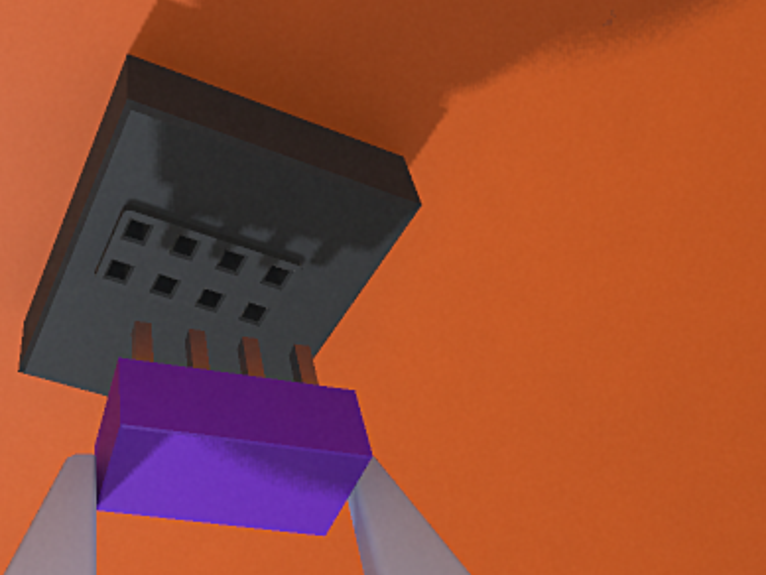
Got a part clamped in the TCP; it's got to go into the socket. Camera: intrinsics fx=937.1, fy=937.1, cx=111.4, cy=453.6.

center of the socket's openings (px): (197, 274)
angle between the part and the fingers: 0°
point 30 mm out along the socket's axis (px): (208, 406)
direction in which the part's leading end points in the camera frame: [-0.02, -0.74, 0.67]
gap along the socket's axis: 17.5 mm
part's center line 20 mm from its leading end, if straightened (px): (222, 459)
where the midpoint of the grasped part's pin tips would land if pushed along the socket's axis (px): (207, 287)
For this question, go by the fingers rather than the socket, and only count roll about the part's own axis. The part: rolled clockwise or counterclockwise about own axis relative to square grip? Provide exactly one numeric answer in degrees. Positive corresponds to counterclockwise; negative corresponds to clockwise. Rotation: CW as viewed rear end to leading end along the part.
-10
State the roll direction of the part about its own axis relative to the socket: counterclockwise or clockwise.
counterclockwise
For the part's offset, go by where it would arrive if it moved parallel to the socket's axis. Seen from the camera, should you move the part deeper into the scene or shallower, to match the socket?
Shallower
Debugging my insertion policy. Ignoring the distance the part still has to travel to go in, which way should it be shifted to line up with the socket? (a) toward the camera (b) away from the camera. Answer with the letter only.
a
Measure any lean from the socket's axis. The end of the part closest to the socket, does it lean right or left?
It leans left.
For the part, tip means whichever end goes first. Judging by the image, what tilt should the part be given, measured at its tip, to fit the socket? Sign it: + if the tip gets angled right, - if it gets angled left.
2°
